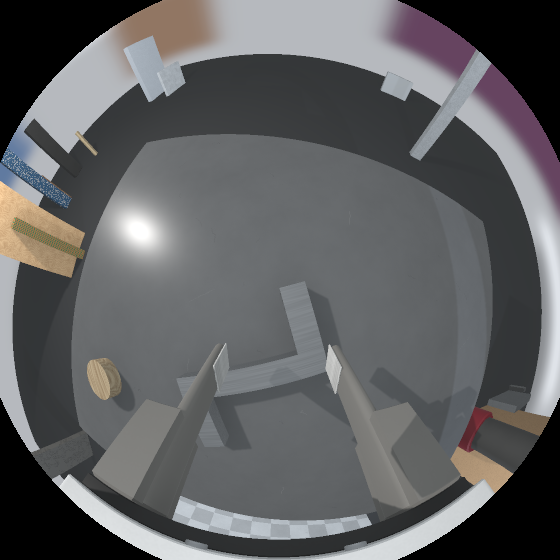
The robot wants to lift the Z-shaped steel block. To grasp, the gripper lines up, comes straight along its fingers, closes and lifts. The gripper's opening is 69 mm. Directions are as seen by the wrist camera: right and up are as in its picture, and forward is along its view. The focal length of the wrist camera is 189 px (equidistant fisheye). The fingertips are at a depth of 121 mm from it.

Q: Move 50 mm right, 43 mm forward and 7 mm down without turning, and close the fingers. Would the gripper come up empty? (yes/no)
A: yes

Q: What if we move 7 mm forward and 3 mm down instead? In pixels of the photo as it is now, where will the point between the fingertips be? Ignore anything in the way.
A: [277, 358]

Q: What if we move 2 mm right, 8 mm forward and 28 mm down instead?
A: [280, 385]

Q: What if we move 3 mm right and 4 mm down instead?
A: [282, 362]

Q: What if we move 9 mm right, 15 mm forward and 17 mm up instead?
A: [290, 329]
